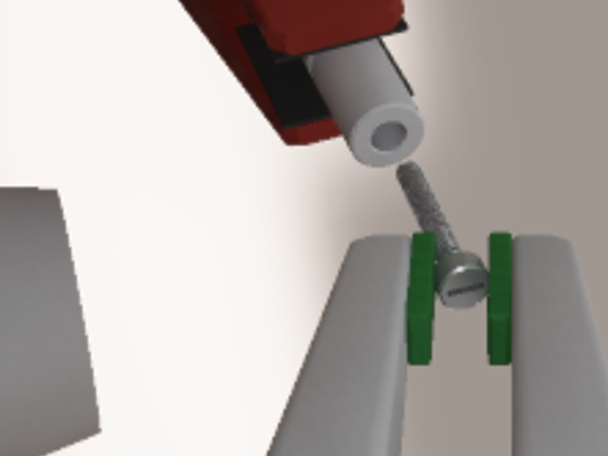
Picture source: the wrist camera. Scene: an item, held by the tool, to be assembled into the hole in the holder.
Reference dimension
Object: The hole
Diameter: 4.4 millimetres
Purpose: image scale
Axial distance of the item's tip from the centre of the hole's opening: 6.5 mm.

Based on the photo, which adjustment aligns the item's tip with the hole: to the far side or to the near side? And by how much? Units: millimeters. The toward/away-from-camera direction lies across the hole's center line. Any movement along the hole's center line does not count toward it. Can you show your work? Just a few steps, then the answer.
Tip at [407, 171], hole at [388, 137]
Gap along the axis ≈ 6.5 mm
Pushed straight in, it lands at [388, 137]
Its miss has a component of 0.0 px to the near side
Scale that way ≈ 6.31 px/mm
Offset = 0.0 / 6.31 = 0.0 mm
=> 0.0 mm
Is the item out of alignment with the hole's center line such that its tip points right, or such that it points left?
Right
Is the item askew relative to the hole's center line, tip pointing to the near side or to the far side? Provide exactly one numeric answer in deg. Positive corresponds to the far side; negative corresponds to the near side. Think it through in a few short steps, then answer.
Tip at [407, 171]
20 mm back along its center line: [456, 271]
If it were straight, that would be at [471, 285]
The difference has a component of 18.5 px to the near side
At about 6.32 px/mm, that's 18.5 / 6.32 = 2.9 mm
Its rear end leans asin(2.9 / 20) = 8° that way, so its tip points to the far side
=> +8
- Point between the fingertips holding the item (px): [462, 255]
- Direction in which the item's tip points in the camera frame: [-0.31, -0.55, 0.77]
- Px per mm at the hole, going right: 8.5
